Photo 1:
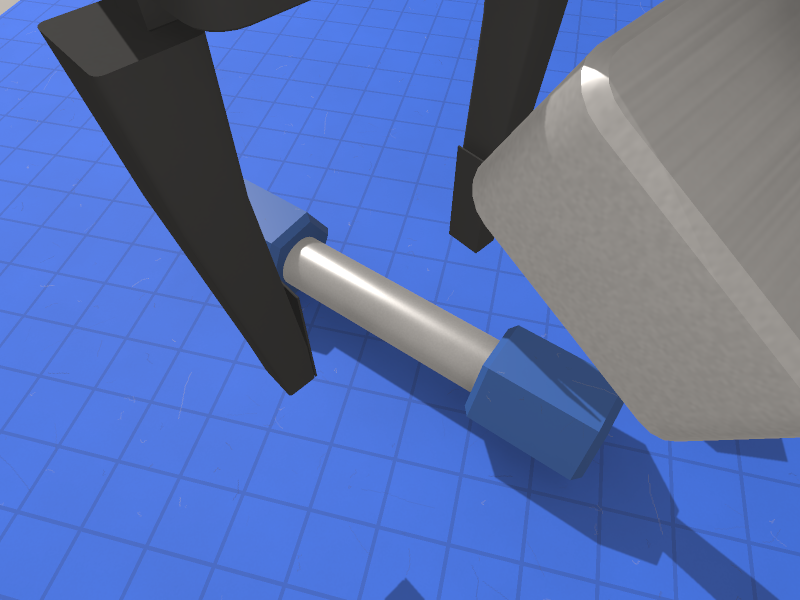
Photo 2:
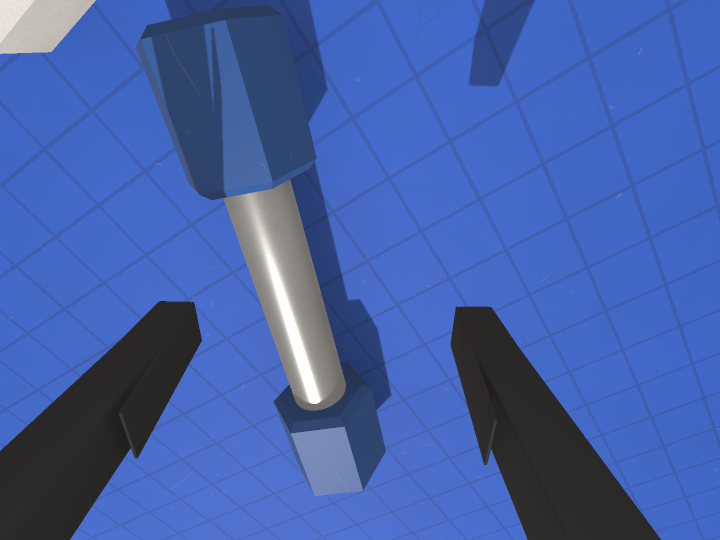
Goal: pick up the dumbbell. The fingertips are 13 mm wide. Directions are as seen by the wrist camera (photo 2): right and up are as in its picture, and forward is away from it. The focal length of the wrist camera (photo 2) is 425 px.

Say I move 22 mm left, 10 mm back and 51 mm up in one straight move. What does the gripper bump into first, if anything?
Nothing
